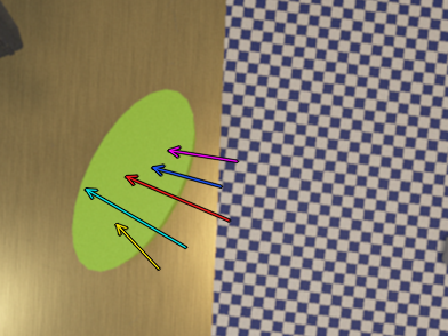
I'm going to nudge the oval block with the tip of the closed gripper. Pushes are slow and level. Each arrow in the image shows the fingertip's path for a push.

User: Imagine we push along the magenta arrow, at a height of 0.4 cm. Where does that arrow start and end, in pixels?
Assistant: From (237, 161) to (169, 150)

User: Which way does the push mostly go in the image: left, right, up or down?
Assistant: left

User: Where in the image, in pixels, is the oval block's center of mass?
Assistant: (136, 181)

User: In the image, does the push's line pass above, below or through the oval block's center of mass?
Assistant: Above it

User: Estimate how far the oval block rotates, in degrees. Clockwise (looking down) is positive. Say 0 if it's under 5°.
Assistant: -20
